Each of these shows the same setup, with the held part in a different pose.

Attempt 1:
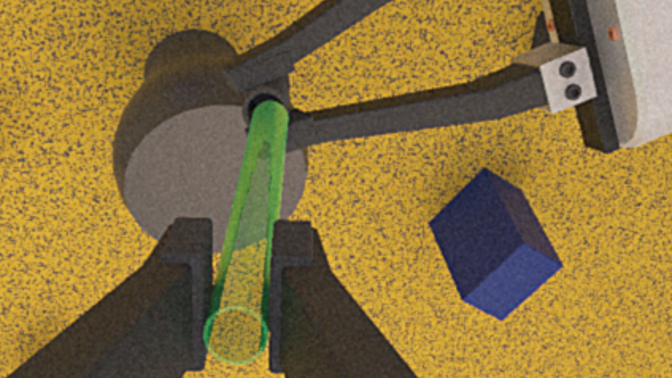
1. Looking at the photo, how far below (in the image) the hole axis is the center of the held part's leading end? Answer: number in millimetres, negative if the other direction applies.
0.1
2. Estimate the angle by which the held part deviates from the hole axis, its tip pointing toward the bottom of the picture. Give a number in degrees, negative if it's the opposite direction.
0
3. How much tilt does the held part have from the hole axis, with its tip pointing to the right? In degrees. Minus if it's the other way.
0
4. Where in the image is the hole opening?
[265, 111]
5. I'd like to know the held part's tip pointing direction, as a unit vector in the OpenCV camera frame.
[0.02, -0.40, 0.92]

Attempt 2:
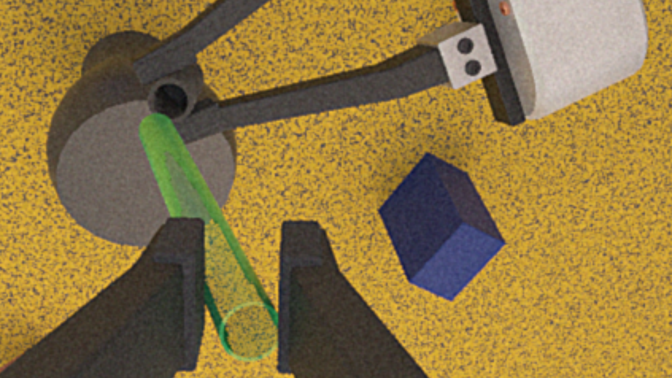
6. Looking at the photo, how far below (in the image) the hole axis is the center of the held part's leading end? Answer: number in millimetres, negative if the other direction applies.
3.7
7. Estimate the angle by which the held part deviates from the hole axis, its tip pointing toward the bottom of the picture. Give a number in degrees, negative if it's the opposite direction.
1
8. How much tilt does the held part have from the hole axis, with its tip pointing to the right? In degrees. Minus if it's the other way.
-13
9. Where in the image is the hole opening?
[170, 101]
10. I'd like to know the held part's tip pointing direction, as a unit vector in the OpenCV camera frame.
[-0.22, -0.37, 0.90]

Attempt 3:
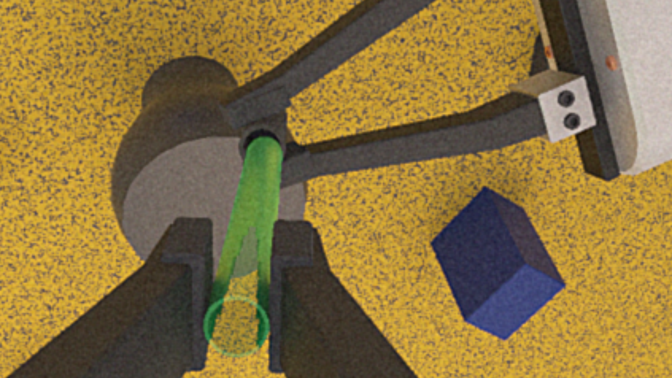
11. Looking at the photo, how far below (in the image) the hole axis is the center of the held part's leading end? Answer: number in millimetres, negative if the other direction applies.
1.3
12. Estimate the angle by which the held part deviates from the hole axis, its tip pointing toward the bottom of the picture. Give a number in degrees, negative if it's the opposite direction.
4
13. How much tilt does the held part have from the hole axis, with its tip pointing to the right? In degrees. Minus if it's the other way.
0
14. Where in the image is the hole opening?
[262, 147]
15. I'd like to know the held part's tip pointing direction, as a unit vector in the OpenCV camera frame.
[0.01, -0.33, 0.95]

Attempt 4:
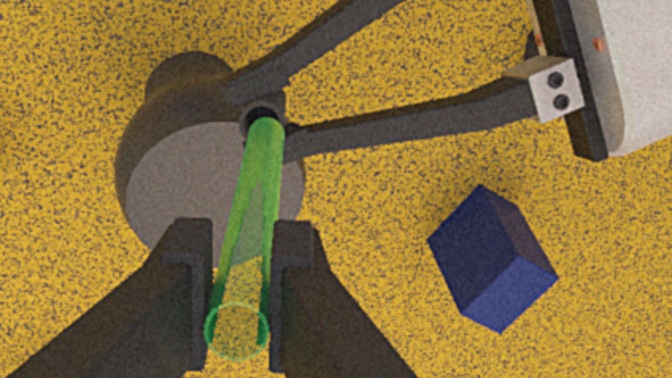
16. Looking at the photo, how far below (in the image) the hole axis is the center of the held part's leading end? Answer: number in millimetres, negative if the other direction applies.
-0.1
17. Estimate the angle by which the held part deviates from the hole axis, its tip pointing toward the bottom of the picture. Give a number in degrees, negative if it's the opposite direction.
0
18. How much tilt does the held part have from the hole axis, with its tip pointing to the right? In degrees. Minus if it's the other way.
0
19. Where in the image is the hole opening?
[261, 124]
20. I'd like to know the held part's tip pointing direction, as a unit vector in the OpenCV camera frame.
[0.01, -0.37, 0.93]

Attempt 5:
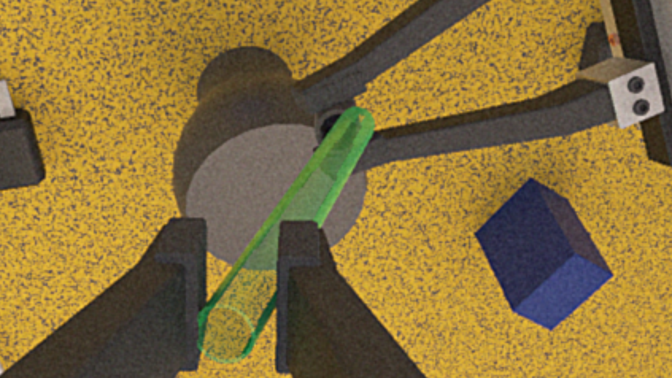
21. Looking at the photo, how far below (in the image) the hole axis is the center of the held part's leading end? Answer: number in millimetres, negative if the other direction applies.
-5.1
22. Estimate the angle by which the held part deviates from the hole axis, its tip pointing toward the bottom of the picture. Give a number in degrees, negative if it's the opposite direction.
0
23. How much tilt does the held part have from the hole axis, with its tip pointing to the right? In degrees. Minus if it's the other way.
11
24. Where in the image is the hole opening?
[338, 132]
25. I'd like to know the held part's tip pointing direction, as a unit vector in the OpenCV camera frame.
[0.20, -0.39, 0.90]

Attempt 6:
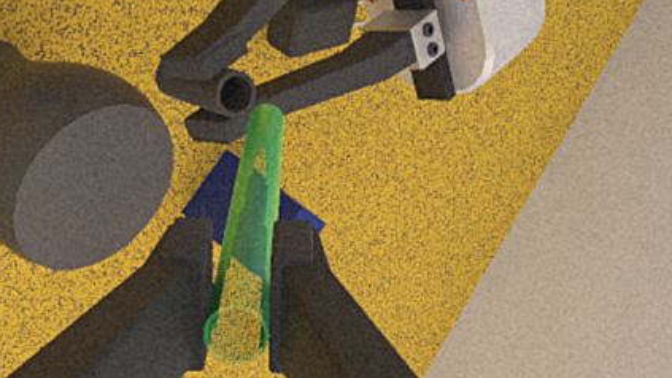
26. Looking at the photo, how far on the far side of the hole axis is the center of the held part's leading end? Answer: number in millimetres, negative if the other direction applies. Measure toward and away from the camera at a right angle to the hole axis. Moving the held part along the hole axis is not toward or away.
1.8
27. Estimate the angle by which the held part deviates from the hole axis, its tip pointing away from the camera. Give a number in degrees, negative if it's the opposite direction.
32
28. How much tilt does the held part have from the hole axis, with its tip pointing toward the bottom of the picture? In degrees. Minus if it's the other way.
-12
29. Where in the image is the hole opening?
[236, 94]
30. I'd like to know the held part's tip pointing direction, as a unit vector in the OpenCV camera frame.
[0.01, -0.40, 0.92]

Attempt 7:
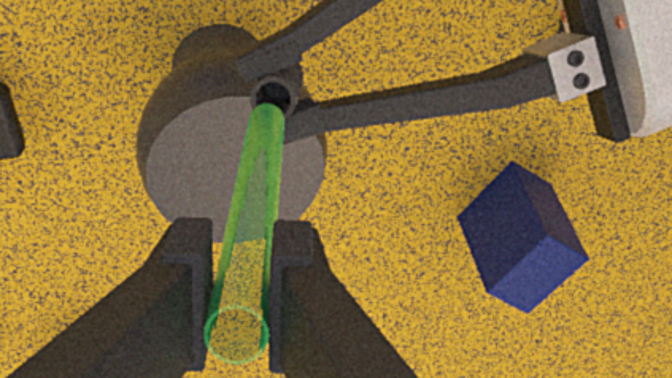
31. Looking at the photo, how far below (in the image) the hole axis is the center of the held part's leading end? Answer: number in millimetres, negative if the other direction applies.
2.5
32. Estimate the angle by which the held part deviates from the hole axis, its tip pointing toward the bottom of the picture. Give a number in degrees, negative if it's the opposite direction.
0
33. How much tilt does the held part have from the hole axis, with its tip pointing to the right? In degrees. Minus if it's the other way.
-3
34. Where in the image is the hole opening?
[273, 100]
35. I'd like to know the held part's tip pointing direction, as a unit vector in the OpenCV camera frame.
[0.01, -0.40, 0.92]

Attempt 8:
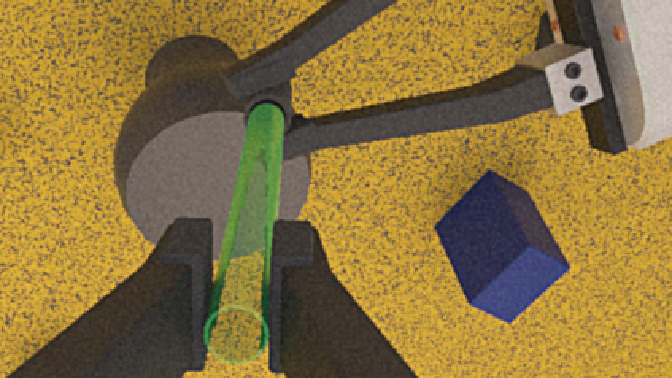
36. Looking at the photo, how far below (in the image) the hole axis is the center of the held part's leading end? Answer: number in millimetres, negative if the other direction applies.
0.0
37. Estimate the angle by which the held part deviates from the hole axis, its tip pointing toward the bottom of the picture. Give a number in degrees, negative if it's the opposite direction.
0
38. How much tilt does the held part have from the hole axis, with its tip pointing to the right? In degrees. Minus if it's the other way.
0
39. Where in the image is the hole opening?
[267, 118]
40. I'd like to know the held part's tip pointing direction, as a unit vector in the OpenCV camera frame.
[0.01, -0.40, 0.92]
